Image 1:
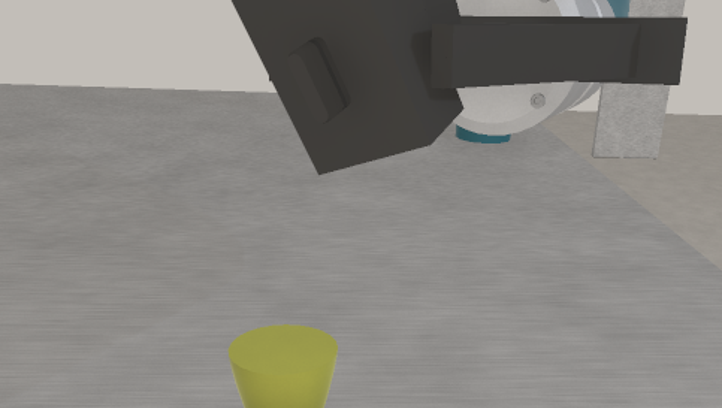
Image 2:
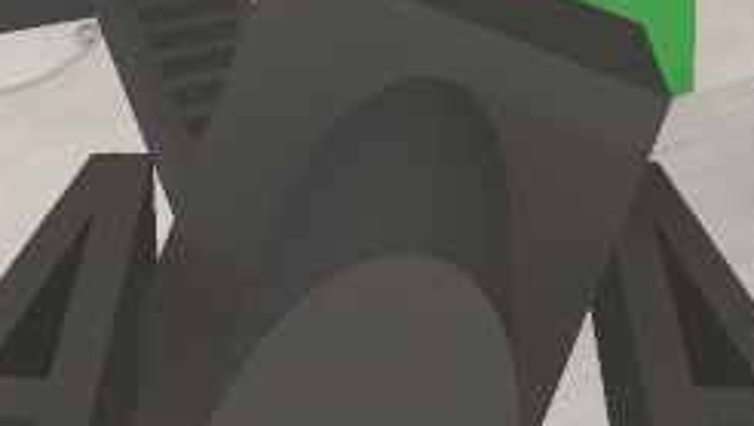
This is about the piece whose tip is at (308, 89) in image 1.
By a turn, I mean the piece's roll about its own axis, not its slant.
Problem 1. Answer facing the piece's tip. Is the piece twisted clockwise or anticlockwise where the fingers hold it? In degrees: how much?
anticlockwise, 19.5°
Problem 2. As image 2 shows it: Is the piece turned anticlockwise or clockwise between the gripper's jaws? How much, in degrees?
clockwise, 19.5°
